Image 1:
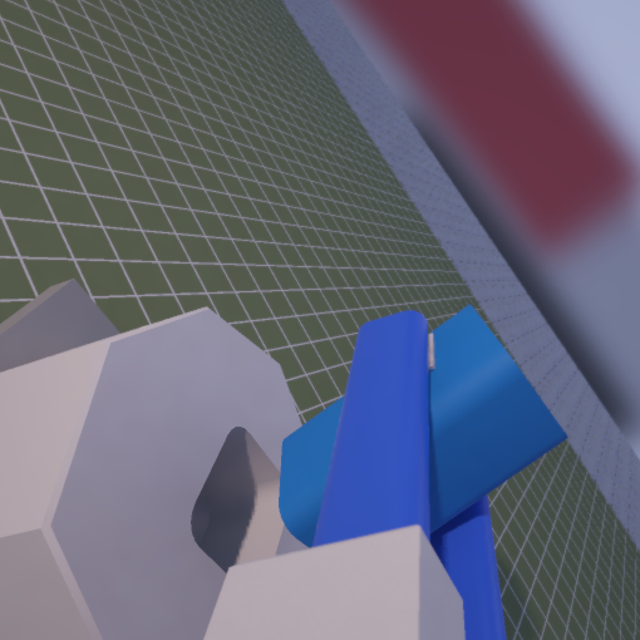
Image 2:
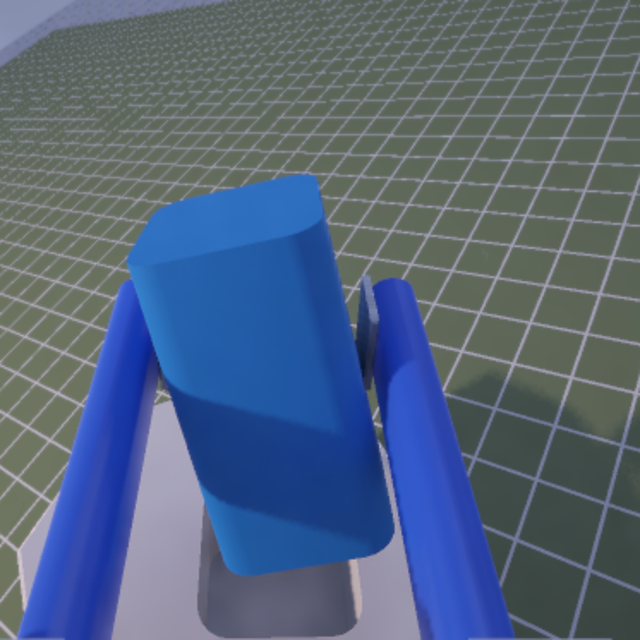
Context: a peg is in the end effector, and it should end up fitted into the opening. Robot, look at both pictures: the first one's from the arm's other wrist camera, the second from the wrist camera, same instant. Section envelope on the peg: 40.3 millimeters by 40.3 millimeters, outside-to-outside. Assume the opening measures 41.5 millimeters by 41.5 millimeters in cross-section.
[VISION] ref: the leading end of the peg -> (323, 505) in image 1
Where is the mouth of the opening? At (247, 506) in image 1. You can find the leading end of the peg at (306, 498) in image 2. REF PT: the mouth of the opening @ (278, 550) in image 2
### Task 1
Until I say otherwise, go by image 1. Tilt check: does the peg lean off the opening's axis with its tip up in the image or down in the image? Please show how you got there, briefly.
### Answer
Tip at (323, 505)
50 mm back along its center line: (448, 416)
If it were straight, that would be at (472, 473)
The difference has a component of 61.7 px up in the image
At about 3.38 px/mm, that's 61.7 / 3.38 = 18.3 mm
Its tail end leans asin(18.3 / 50) = 21° that way, so its tip points down in the image
Final answer: down

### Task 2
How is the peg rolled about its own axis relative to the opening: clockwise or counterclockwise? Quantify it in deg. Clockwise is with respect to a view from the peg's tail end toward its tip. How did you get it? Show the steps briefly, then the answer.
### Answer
Across its tip, its midline runs from (280, 471) to (361, 535)
Matched to the opening, that would run from (280, 472) to (361, 534)
So it's rolled about 1° clockwise
Final answer: clockwise, 1°

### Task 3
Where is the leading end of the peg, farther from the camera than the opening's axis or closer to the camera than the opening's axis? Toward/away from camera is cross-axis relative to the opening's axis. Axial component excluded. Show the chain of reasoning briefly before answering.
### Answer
Image 1: tip at (323, 505), opening at (247, 506)
Image 2: tip at (306, 498), opening at (278, 550)
Let g be the gap along the axis, d the offset away from image 1's camera, and s the offset downward in image 1
s ≈ 4.4 mm
In image 1 it looks 22.4 mm out along the axis: 0.82 g + 0.57 d - 0.01 s = 22.4
In image 2 it looks 6.8 mm across the axis (right is positive): 0.74 d + 0.68 s = 6.8
Solving: g = 23.8 mm, d = 5.1 mm
Final answer: farther
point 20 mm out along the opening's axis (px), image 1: (303, 494)
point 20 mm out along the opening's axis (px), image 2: (278, 507)
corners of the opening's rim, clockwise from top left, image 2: (205, 479), (346, 477), (366, 636), (194, 639)
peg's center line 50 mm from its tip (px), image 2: (258, 321)
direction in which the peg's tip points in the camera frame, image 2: [0.24, 0.93, 0.26]
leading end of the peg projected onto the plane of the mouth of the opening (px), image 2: (303, 550)
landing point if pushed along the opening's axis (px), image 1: (258, 519)
